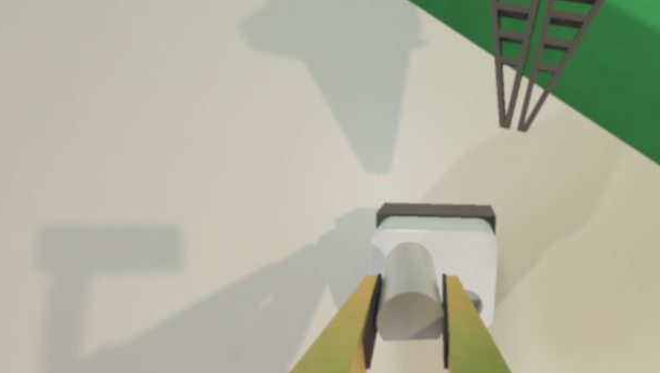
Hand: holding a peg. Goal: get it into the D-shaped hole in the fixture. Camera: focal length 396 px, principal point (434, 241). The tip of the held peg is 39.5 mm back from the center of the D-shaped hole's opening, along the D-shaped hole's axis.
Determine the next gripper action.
Swing the peg's rear end 6° left, pivoting on its tip. Shift the peg 25.9 mm right and 36.7 mm to the far side. Then push it straight in.

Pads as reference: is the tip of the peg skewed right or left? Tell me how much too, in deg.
left, 4°

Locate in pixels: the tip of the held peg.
(409, 264)

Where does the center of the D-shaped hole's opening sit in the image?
(464, 306)

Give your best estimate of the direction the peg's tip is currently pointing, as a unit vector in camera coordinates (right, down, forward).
[-0.07, -0.29, 0.96]

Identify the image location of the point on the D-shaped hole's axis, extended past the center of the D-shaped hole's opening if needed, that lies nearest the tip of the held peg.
(467, 348)

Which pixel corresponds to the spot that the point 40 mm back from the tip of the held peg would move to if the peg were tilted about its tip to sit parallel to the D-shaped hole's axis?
(396, 310)

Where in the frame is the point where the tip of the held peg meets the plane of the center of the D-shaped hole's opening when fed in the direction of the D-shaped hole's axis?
(417, 237)
